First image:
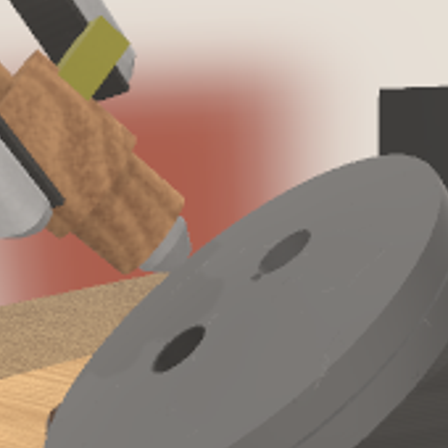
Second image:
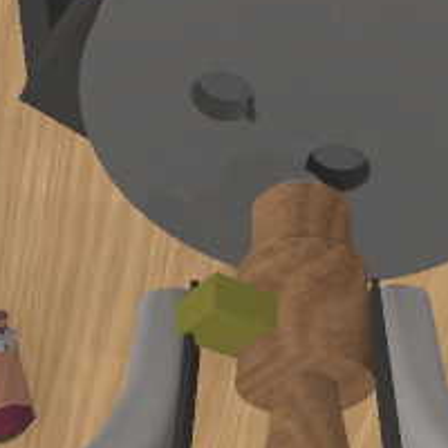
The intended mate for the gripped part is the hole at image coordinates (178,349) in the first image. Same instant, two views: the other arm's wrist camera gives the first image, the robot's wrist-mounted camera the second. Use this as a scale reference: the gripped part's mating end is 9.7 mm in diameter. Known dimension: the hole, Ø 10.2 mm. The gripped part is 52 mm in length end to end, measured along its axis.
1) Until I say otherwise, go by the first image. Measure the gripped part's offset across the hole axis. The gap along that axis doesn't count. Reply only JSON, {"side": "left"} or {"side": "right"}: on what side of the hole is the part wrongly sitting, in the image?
{"side": "right"}

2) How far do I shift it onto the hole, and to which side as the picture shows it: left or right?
9.1 mm to the left

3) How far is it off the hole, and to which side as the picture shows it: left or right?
9.1 mm to the right

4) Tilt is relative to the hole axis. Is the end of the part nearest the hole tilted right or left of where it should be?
right

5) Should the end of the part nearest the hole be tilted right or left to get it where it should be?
left
